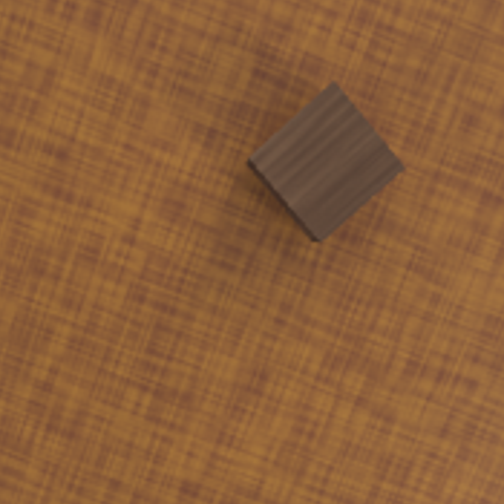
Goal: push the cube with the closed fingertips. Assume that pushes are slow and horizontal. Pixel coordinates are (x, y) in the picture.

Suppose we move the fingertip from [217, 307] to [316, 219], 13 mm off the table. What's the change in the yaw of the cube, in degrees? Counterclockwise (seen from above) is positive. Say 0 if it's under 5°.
25
